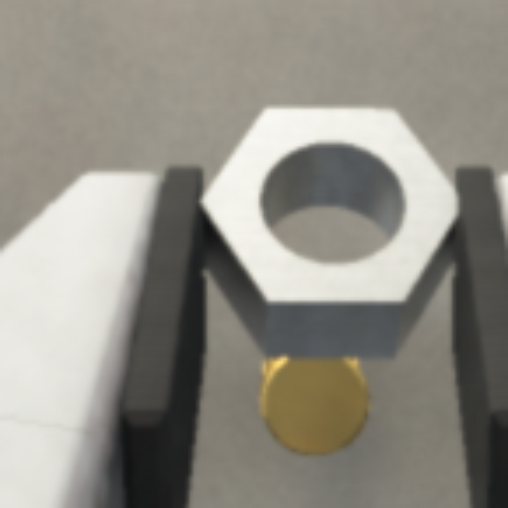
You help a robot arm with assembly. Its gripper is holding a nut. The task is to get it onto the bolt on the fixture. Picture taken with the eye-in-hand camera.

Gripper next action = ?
Tilt the nut's back end 33° down in the image, pivoting on its leading end. Shift the nut 10.4 mm down in the image. Then slide it straight on.
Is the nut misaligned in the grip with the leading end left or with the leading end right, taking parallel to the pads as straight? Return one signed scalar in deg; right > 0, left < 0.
-3
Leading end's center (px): [327, 265]
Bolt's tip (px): [315, 402]
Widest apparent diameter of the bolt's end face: 108 px
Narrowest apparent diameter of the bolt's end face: 107 px
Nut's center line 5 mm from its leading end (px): [331, 219]
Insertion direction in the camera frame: [-0.02, 0.06, 1.00]
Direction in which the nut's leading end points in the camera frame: [-0.05, 0.59, 0.81]
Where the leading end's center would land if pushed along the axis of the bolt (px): [319, 255]
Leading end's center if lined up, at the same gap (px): [322, 443]
